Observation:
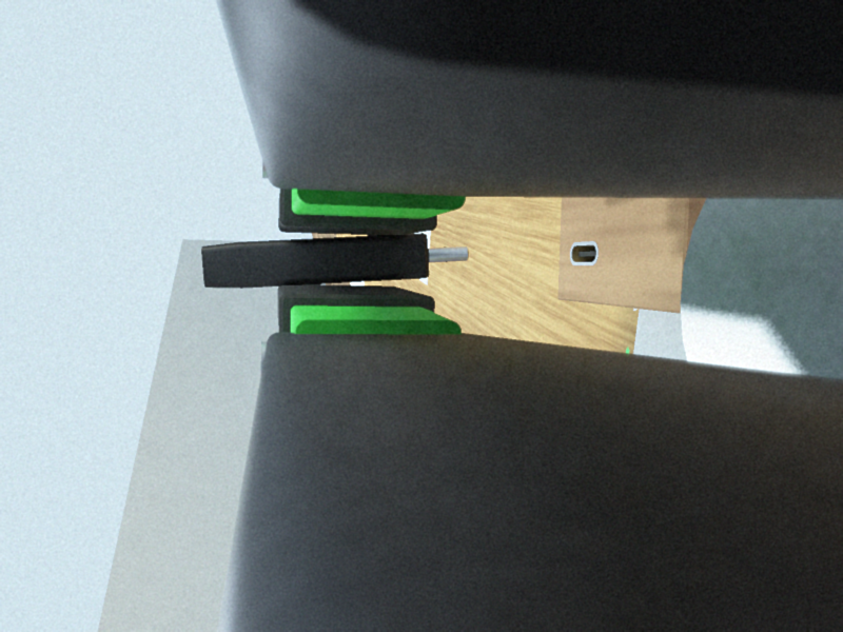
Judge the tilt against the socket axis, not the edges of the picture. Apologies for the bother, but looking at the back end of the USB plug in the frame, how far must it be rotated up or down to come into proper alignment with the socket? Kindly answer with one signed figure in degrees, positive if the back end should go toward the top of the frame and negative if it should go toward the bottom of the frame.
+5°
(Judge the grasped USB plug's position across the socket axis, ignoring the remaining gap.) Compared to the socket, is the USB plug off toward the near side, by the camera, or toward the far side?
Toward the far side, 13.2 mm.
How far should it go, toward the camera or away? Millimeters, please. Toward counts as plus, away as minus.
+13.2 mm
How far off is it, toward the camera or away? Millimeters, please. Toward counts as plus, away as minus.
-13.2 mm
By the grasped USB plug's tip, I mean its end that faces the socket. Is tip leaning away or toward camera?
toward
